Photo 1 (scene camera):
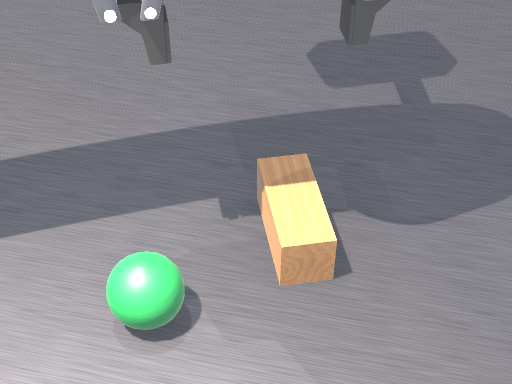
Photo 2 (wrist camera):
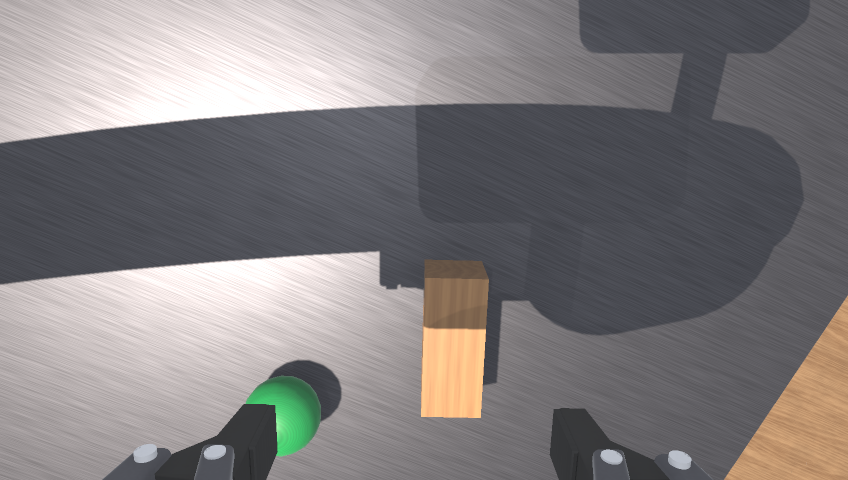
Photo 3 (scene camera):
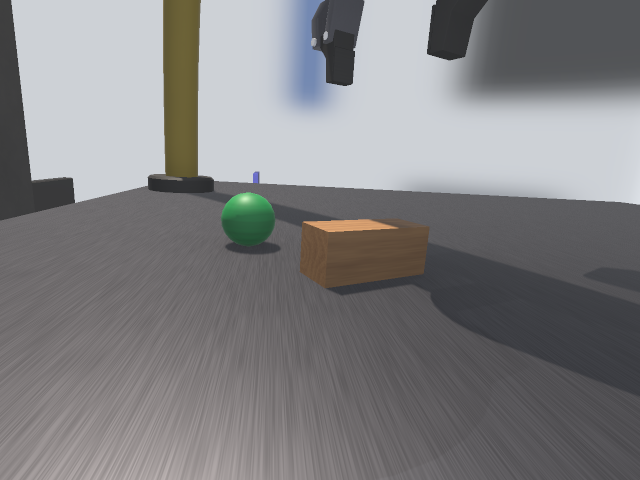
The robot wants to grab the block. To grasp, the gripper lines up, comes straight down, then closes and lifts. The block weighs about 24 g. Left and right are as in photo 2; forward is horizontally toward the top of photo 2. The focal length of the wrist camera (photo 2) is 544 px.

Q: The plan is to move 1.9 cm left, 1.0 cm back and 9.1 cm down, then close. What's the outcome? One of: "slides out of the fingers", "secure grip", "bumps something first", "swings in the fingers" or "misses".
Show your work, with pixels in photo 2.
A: Open fingertips: (287, 327) and (456, 329)
Their height above the table: 1.1 cm
Way in: a finger hits the block at (460, 328).
Answer: bumps something first
